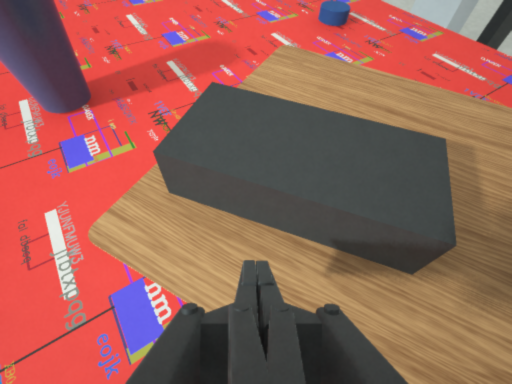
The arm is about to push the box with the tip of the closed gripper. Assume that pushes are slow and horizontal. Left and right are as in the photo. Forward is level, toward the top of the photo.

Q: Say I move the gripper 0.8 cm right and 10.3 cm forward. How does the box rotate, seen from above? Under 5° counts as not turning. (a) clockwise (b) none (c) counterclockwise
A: a
